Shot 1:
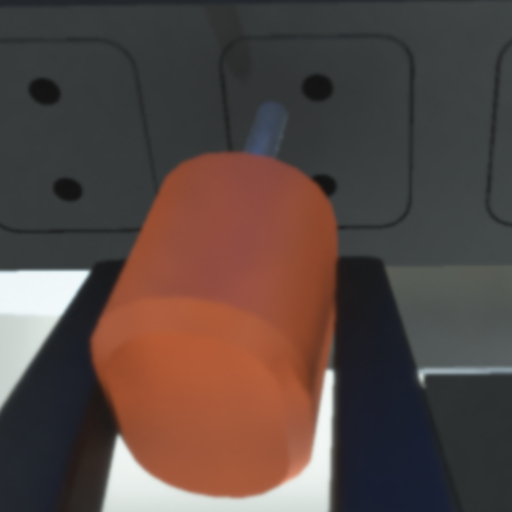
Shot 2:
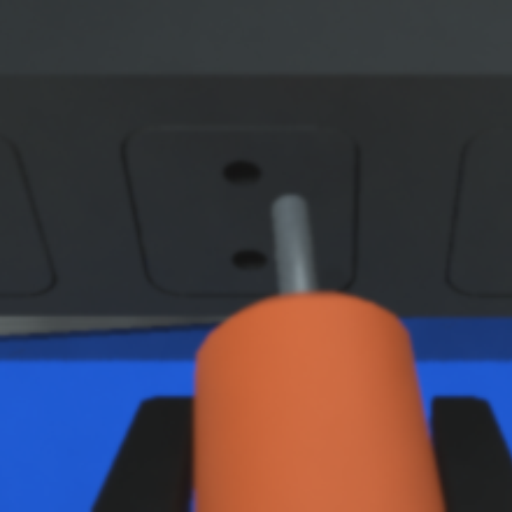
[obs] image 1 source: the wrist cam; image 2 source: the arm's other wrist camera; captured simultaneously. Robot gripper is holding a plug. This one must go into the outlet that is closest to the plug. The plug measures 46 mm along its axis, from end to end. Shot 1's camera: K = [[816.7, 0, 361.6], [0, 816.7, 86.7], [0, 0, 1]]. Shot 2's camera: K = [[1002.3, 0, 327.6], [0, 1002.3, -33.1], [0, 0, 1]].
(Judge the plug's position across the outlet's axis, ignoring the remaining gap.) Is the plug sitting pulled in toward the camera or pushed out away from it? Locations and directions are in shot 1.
Pushed out away from the camera, 1.1 mm.

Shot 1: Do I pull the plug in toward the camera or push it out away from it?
Pull it in toward the camera, 1.1 mm.

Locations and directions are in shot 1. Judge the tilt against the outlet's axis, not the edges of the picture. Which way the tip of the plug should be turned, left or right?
It should be turned to the left.

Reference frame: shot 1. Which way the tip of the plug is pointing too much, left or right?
It points too much to the right.

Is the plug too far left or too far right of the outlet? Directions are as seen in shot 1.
left

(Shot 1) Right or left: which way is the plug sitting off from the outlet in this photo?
left

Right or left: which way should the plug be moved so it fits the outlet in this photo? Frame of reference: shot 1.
right

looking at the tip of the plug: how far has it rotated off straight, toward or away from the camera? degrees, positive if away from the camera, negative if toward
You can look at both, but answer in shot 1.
-6°

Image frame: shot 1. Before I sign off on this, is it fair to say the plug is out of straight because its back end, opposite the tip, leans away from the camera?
Yes

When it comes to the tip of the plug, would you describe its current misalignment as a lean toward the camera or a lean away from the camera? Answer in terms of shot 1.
Toward
